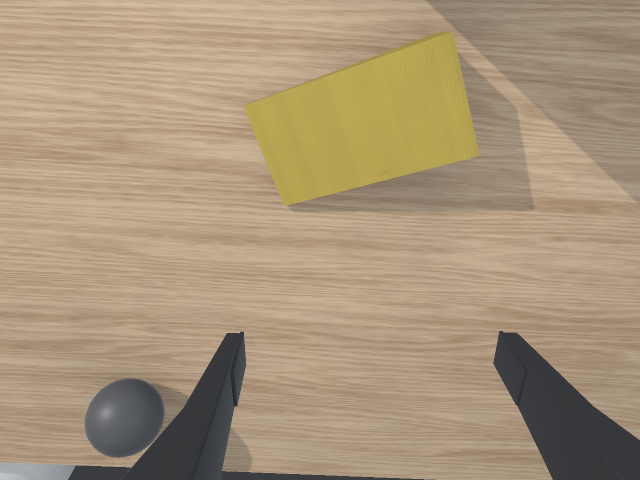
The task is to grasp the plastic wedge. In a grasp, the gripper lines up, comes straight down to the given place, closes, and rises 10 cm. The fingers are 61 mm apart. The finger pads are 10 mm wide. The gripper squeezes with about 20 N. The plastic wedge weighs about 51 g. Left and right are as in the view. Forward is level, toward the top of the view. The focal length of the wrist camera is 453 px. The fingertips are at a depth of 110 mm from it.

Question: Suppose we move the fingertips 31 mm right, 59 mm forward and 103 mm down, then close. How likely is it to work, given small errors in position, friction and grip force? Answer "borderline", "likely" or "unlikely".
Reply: unlikely
